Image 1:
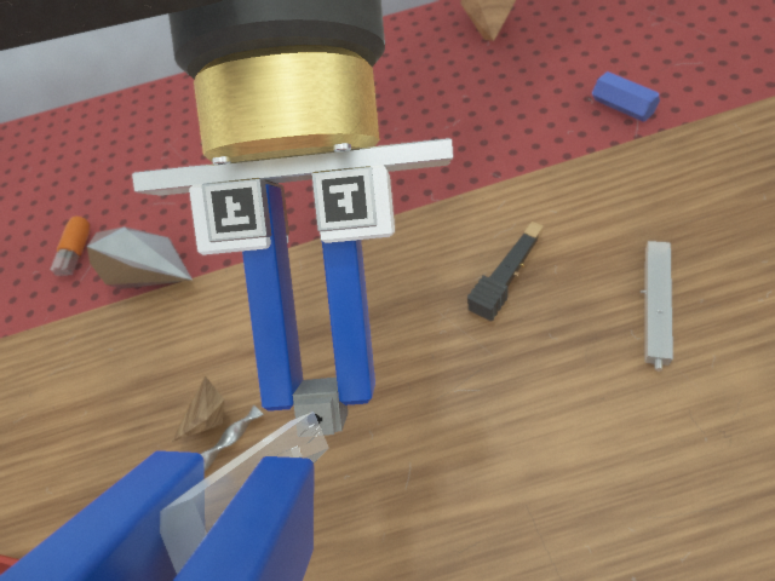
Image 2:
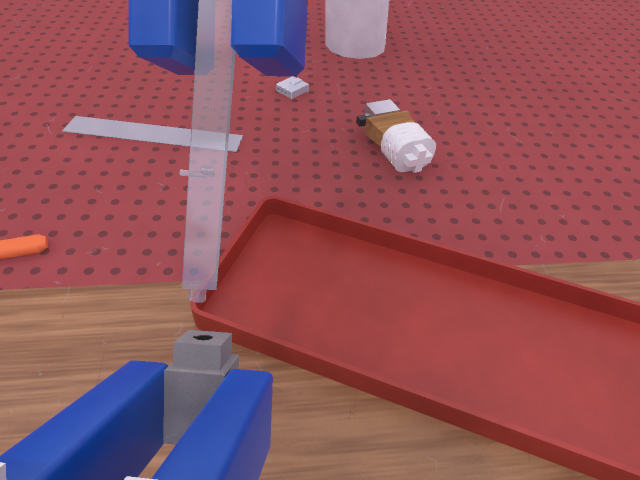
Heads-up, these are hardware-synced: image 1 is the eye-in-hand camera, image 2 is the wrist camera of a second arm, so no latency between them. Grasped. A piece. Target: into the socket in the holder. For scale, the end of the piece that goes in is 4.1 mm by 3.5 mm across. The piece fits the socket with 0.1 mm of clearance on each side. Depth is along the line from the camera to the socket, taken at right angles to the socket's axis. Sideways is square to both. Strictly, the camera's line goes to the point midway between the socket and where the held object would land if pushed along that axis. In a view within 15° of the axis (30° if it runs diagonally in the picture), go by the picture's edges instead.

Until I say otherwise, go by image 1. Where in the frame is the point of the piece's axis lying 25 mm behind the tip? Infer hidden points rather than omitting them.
[285, 454]
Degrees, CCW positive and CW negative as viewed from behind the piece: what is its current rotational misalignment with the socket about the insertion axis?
19.0°
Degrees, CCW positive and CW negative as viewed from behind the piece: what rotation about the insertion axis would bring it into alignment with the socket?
-19.0°
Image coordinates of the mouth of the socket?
[313, 420]
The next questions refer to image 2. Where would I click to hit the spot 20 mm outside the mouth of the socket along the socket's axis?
[205, 253]
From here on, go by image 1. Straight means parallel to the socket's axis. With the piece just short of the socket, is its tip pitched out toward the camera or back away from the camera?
Back away from the camera
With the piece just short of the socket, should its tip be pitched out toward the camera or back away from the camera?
Out toward the camera
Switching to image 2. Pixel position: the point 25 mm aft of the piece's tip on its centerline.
[205, 194]
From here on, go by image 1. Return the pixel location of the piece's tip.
[314, 430]
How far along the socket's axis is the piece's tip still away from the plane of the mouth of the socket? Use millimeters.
9.0 mm
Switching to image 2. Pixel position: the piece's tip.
[198, 299]
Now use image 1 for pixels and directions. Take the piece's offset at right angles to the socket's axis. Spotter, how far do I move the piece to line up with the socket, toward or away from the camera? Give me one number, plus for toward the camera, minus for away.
-0.8 mm
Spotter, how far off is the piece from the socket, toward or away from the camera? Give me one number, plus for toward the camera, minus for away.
+0.8 mm
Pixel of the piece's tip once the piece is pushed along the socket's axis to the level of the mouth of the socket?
[319, 419]
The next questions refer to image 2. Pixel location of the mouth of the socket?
[203, 337]
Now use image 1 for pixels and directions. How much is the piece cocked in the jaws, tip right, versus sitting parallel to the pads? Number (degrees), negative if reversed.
5.4
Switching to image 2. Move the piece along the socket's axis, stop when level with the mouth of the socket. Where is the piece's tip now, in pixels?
[197, 336]
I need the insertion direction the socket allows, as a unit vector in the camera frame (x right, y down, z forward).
[-0.05, 0.99, 0.13]
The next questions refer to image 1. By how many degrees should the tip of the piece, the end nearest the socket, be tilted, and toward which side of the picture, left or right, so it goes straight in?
8.6° to the left
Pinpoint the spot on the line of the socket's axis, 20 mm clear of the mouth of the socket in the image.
[301, 445]
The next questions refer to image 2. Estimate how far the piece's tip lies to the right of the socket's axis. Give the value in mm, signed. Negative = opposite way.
-1.5
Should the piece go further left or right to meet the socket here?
right
